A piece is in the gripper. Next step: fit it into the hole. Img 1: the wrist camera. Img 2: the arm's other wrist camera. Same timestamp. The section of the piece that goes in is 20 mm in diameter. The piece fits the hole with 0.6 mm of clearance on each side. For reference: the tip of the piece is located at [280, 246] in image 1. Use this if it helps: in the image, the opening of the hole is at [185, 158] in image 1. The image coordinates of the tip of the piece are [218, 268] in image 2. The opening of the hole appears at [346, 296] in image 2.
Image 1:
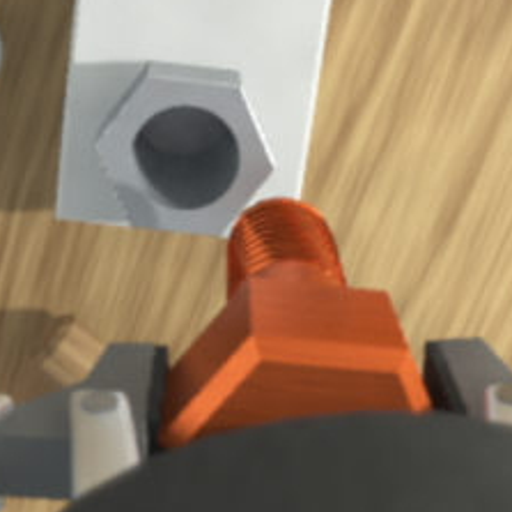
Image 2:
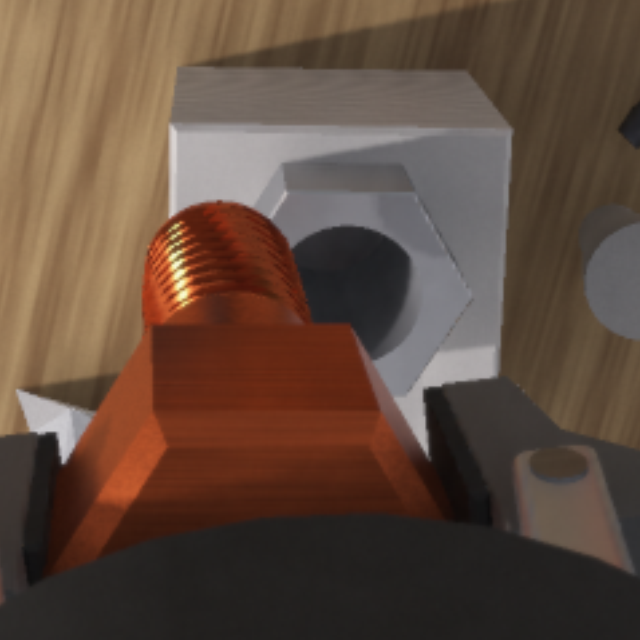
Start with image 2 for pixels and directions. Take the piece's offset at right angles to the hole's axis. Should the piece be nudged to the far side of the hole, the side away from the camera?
Yes

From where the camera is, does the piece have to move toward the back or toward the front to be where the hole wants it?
back

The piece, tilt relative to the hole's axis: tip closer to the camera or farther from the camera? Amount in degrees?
0.8° closer

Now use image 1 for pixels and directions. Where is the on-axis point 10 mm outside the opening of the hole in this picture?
[185, 175]

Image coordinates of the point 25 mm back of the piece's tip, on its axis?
[288, 305]

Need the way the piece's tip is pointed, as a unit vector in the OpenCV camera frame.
[0.00, -0.19, 0.98]

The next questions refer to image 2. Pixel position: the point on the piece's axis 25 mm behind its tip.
[230, 354]

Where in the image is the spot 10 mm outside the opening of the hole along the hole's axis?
[353, 325]

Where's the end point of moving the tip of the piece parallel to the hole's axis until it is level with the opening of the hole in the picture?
[217, 228]

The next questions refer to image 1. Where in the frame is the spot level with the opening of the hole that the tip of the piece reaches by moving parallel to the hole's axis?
[272, 216]

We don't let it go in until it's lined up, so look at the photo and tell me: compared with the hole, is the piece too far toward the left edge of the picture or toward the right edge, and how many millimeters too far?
Toward the right edge, 15.0 mm

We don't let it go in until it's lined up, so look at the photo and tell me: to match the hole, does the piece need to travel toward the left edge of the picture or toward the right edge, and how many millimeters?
Toward the left edge, 15.0 mm
